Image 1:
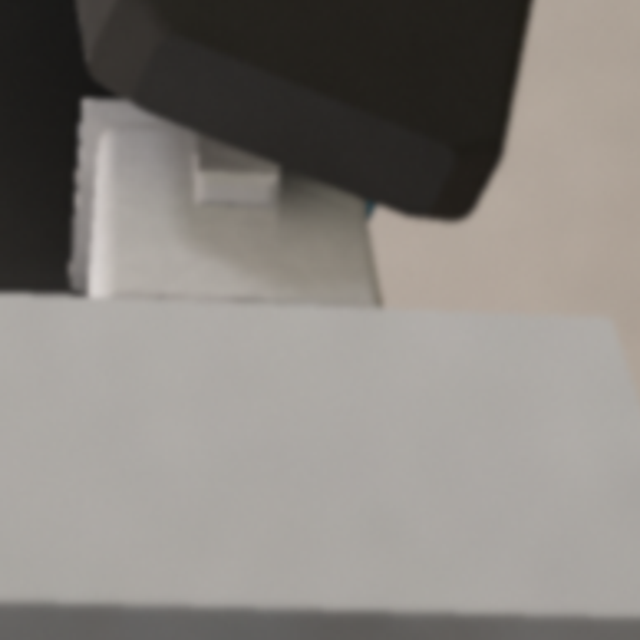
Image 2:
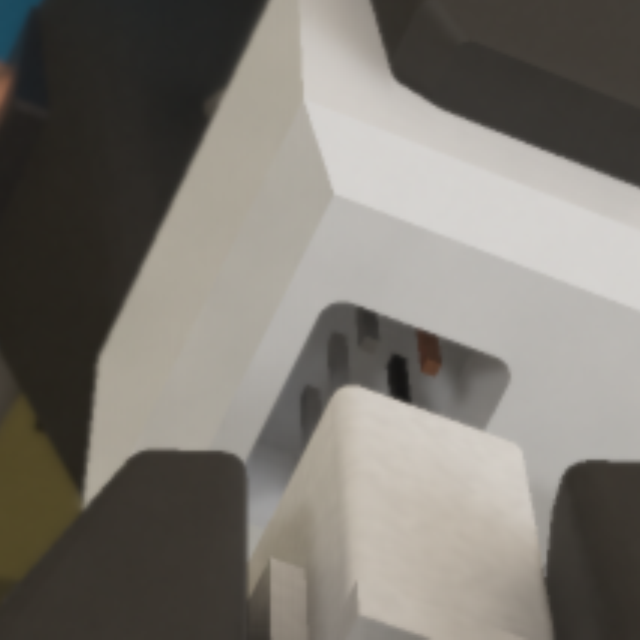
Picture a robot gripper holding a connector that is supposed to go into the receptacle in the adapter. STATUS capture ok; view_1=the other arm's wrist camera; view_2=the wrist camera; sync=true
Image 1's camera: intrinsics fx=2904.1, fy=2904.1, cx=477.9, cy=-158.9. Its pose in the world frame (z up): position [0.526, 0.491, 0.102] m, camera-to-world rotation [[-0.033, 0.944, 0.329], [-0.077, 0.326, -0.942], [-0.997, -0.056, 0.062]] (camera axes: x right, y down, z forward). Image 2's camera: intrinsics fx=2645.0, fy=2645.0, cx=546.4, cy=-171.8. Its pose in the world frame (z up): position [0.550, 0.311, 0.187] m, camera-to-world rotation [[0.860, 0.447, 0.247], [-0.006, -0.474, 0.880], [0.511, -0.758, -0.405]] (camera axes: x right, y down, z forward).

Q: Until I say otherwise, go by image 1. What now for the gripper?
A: It's lined up and straight, so guide it straight in.

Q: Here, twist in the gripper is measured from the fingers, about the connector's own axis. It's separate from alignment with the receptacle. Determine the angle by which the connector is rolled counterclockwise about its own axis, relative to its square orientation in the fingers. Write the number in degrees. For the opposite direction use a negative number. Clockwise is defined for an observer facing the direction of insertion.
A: -20
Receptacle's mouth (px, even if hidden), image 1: [246, 484]
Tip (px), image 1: [235, 398]
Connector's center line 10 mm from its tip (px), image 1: [225, 276]
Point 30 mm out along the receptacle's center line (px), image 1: [217, 135]
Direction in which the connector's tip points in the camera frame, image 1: [0.12, 0.33, -0.94]
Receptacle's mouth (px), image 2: [368, 439]
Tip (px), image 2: [379, 519]
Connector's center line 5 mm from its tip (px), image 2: [385, 590]
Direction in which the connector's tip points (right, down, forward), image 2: [-0.11, -0.32, 0.94]
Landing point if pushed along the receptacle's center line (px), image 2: [372, 437]
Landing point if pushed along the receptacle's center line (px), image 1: [242, 486]
